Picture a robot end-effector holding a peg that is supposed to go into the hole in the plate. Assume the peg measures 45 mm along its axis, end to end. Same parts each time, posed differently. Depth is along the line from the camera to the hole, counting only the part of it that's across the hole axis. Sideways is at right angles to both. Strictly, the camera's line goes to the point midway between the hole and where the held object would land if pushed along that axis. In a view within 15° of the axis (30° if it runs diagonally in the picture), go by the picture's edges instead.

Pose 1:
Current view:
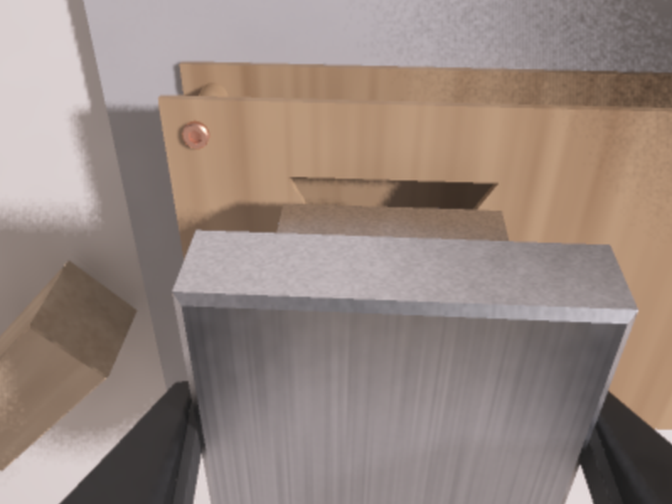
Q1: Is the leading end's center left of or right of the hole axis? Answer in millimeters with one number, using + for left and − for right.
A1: 0
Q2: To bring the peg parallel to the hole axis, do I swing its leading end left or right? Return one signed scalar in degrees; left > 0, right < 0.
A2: 0
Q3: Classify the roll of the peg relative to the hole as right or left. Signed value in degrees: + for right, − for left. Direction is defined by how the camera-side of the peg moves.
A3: 0
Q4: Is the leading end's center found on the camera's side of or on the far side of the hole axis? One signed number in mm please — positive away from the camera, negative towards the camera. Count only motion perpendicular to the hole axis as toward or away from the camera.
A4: 0

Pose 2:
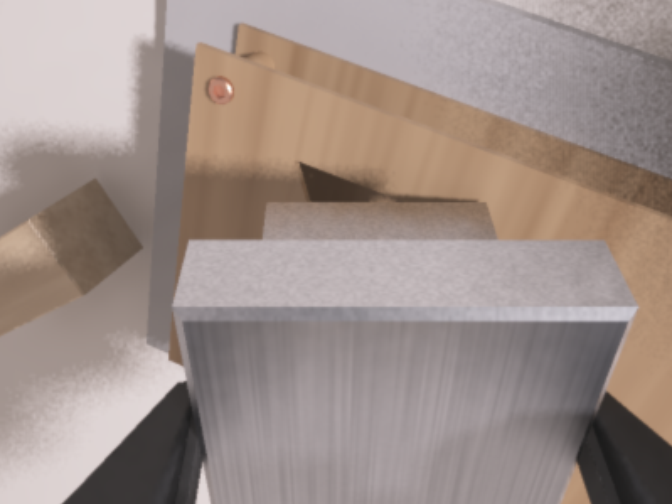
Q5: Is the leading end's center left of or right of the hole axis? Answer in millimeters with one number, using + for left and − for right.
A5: -1
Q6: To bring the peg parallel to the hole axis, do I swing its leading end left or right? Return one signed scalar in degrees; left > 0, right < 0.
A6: -21
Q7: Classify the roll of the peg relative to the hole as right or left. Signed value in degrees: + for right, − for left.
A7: -12
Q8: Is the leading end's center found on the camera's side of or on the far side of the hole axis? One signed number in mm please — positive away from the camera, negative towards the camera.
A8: -2

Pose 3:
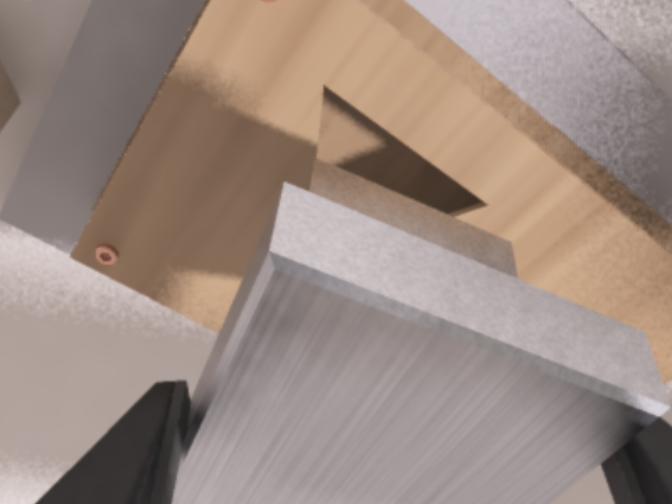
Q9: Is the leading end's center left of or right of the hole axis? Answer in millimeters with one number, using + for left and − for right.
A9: -2
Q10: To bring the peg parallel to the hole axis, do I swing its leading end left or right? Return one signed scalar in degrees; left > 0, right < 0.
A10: 2
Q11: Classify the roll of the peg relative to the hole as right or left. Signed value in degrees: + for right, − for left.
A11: -13
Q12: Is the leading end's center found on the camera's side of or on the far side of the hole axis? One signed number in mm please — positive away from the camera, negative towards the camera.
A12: 4

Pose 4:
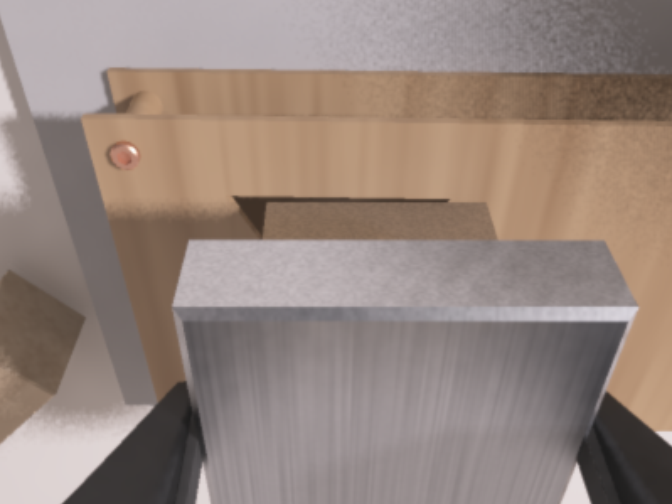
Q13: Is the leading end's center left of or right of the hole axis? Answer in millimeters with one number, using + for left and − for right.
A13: -6
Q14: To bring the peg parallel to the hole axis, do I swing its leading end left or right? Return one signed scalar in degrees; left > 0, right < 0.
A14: -2
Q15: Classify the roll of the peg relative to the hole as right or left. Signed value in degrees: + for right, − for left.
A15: 0
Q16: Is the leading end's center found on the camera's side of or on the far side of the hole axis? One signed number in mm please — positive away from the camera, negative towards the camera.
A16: 0

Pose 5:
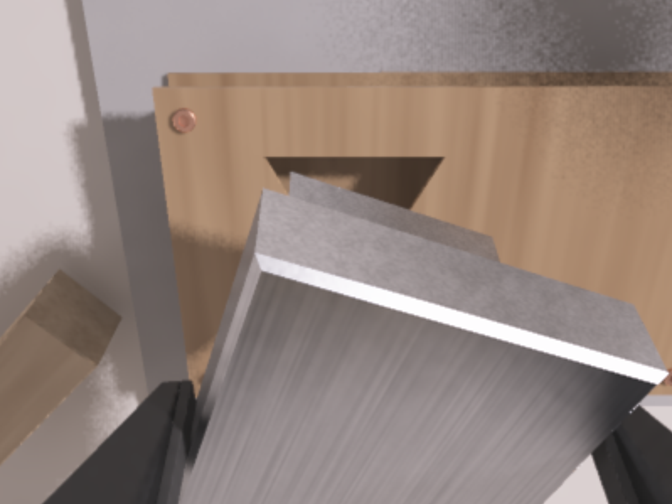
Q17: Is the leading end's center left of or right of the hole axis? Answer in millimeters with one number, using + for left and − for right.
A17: -2
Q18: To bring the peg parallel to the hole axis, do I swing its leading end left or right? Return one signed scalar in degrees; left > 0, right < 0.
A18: 2
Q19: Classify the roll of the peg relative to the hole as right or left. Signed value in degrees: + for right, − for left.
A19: 19
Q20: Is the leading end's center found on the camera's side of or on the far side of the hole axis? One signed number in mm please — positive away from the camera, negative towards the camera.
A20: -1

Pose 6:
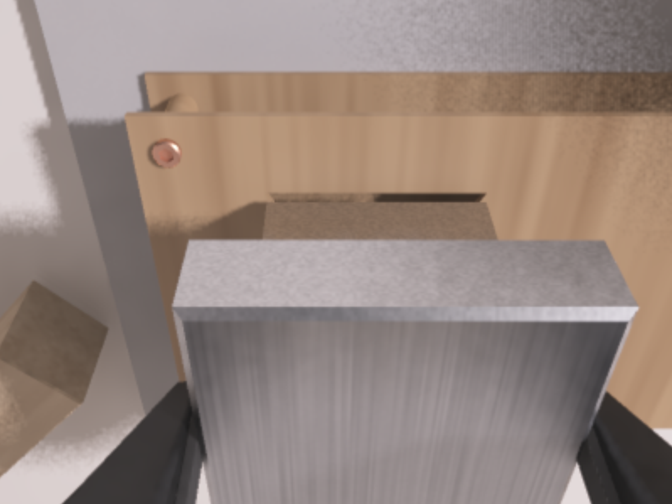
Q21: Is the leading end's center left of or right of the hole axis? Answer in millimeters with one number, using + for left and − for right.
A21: 0
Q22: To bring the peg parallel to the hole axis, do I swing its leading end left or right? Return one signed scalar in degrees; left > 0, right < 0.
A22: 0
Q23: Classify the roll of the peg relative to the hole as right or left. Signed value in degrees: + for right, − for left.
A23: 0
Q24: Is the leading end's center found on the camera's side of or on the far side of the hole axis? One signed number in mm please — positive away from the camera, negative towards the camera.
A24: 0

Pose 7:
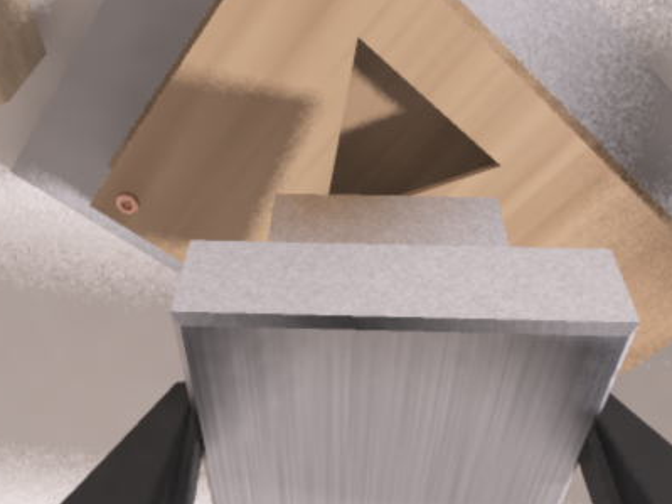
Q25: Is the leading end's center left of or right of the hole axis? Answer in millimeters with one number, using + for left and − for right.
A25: 4
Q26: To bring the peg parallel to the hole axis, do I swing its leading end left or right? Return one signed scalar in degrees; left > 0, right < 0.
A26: 2
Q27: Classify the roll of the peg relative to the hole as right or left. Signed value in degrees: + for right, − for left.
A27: -40
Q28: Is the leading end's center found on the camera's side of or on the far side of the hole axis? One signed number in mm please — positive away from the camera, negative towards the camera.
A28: 6

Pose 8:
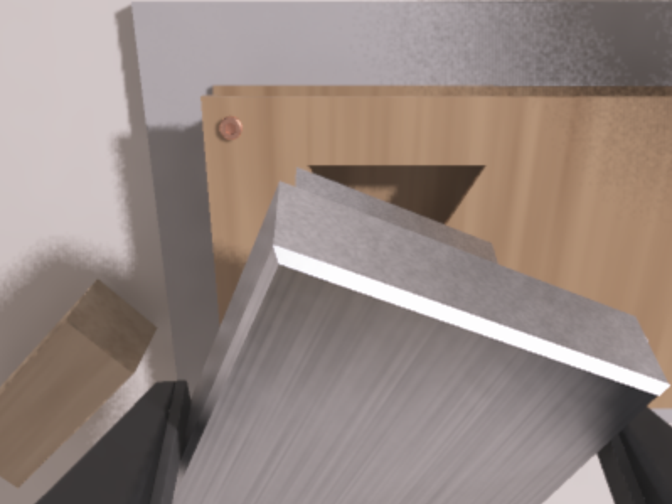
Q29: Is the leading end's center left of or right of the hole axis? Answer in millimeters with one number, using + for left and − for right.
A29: 6
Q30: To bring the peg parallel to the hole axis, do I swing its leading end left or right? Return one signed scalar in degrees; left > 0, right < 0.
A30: 3
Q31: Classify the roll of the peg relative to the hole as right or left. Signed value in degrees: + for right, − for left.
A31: 23
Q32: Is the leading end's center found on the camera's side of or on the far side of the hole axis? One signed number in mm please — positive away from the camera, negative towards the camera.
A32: -3
